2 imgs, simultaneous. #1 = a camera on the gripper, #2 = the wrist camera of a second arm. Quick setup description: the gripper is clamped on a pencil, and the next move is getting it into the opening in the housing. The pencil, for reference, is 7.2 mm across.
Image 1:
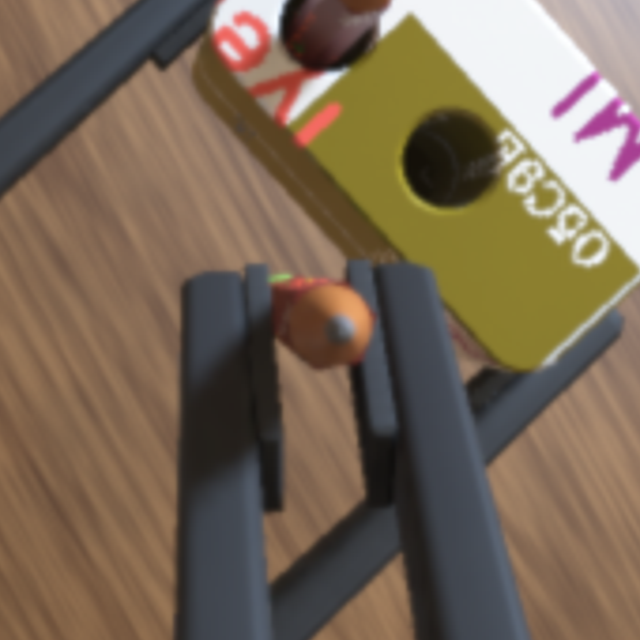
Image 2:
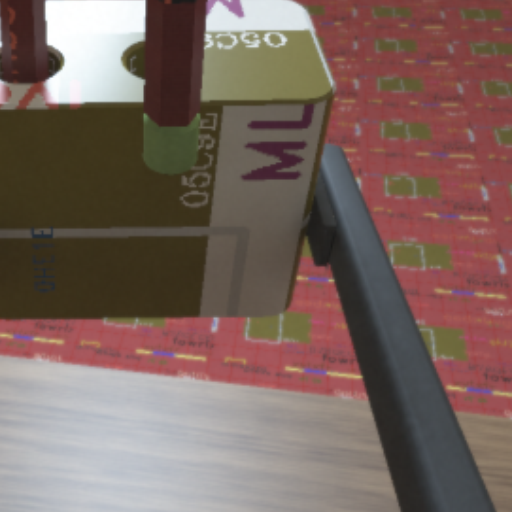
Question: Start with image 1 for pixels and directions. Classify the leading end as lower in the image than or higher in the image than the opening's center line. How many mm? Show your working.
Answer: Leading end at (281, 306), opening at (449, 161)
Gap along the axis ≈ 0.3 mm
Pushed straight in, it lands at (281, 306)
Its miss has a component of 145.3 px toward the bottom of the picture
Scale that way ≈ 8.77 px/mm
Offset = 145.3 / 8.77 = 16.6 mm
So: 16.6 mm lower
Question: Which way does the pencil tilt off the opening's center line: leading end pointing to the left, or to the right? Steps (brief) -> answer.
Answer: Leading end at (281, 306)
50 mm back along its center line: (309, 317)
If it were straight, that would be at (333, 317)
The difference has a component of 23.9 px to the left
At about 11.41 px/mm, that's 23.9 / 11.41 = 2.1 mm
Its back end leans asin(2.1 / 50) = 2° that way, so its leading end points to the right
So: Right
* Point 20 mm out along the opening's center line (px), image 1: (485, 149)
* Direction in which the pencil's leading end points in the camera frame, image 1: [0.01, -0.06, 1.00]
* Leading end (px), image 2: (169, 162)
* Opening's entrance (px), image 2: (161, 59)
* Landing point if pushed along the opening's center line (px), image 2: (169, 163)
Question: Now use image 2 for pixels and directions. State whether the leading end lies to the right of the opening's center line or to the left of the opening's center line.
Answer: Right
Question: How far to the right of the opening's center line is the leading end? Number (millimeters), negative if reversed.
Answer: +2.2
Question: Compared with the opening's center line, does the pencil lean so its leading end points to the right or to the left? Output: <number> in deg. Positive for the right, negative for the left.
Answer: +1
